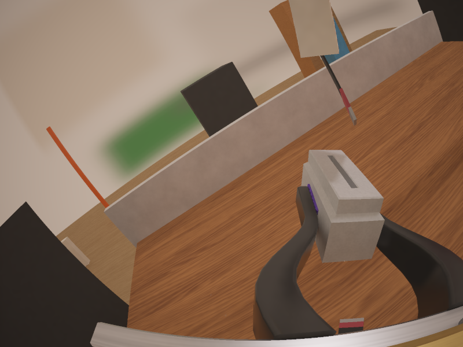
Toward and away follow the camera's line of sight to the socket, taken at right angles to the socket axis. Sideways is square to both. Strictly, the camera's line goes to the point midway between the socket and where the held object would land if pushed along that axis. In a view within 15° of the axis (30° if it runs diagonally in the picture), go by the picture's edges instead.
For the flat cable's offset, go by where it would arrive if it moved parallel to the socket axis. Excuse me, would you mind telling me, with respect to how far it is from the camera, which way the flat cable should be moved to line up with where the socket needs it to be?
Nearer the camera
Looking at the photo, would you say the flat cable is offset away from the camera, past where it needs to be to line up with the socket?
Yes
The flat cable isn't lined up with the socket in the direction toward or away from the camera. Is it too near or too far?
Too far
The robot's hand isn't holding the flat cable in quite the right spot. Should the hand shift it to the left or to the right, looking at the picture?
It should shift it to the left.
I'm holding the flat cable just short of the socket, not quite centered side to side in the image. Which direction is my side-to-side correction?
Leftward.
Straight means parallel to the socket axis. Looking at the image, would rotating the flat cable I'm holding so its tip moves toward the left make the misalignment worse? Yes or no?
No
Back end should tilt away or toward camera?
toward
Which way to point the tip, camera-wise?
Away from the camera.
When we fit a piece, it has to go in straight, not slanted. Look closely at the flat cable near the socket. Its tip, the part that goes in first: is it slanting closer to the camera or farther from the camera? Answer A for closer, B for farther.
A
